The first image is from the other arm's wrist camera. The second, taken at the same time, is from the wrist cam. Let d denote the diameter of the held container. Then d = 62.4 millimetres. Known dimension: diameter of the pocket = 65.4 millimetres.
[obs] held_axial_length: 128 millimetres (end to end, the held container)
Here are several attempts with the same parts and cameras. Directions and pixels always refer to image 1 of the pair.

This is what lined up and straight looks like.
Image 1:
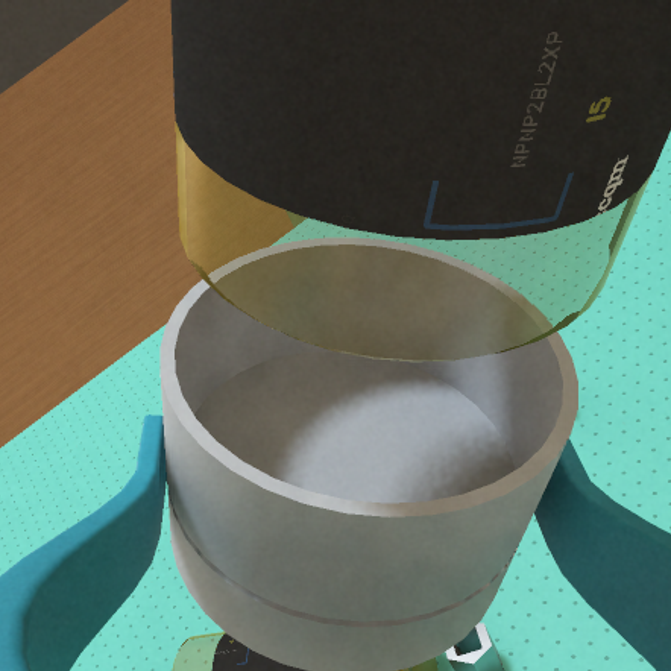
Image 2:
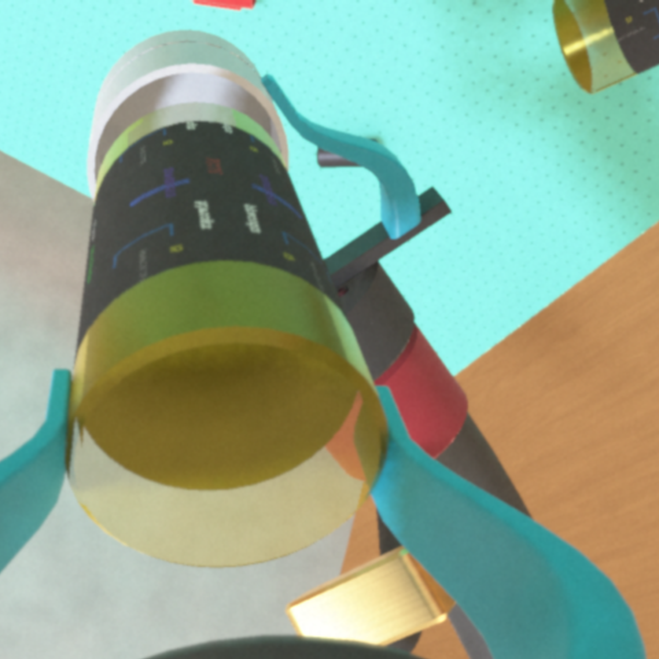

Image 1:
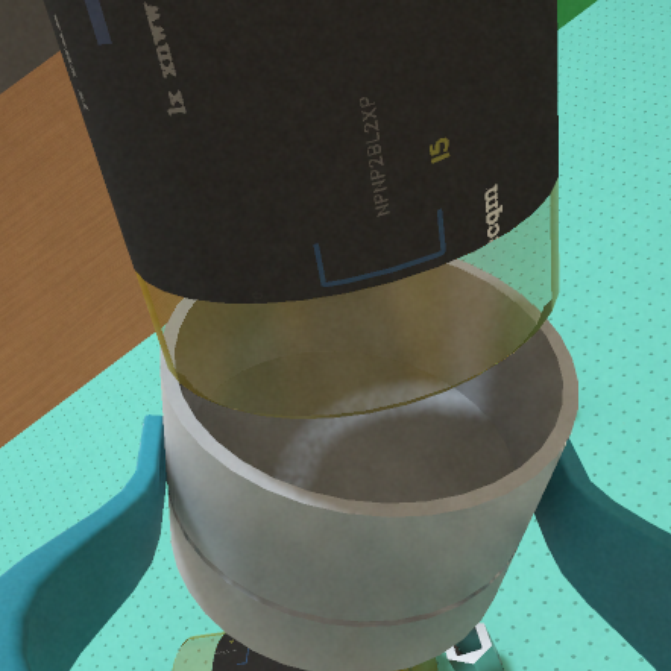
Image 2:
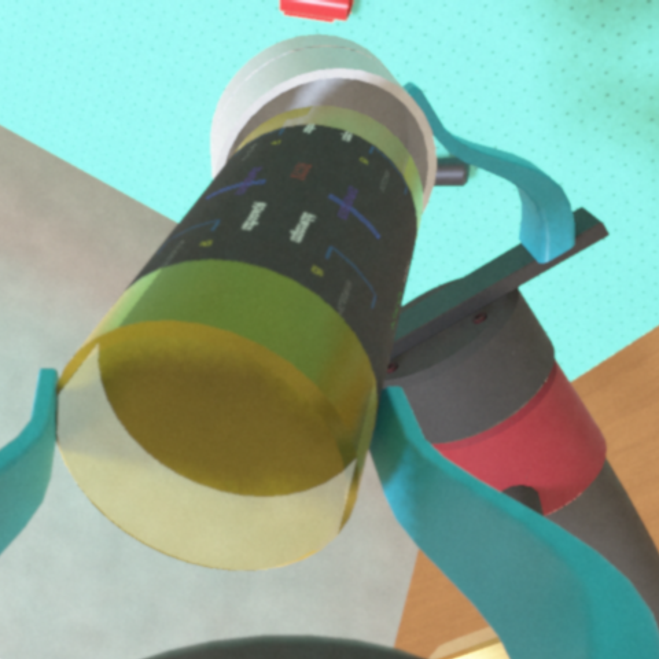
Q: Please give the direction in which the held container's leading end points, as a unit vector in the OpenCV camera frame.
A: [0.24, 0.78, 0.58]

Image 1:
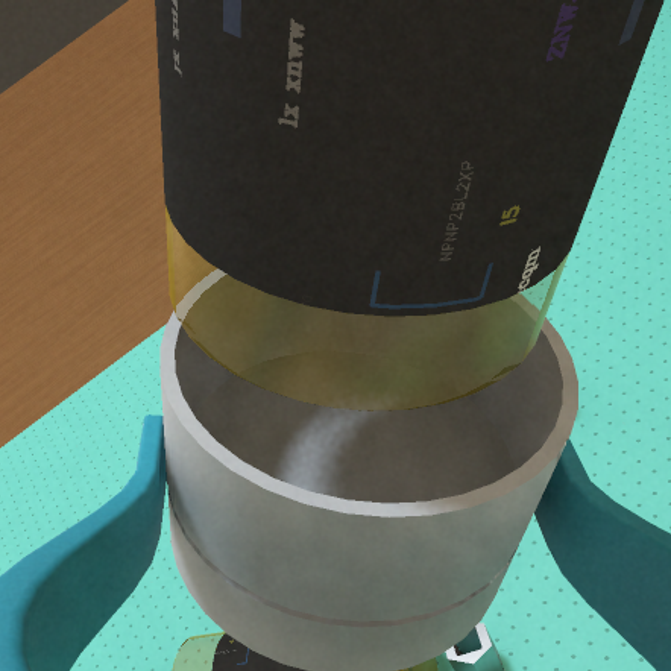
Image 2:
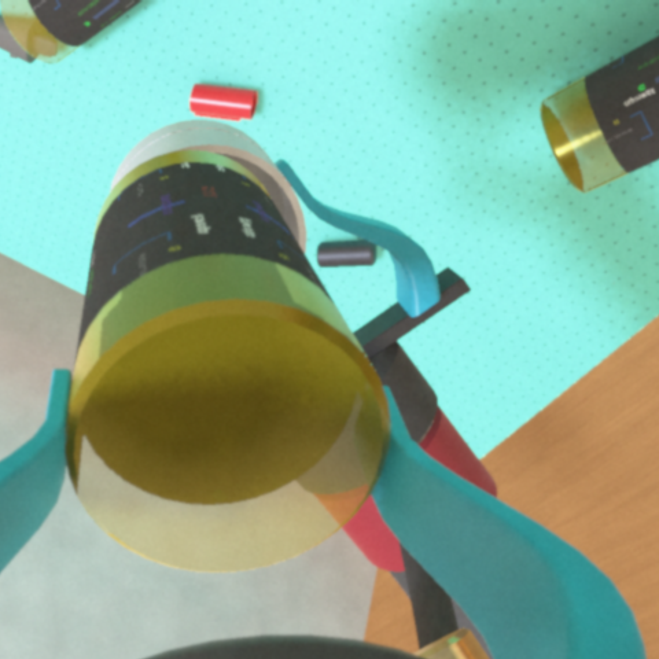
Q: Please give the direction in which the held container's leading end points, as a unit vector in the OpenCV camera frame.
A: [-0.01, 0.67, 0.74]
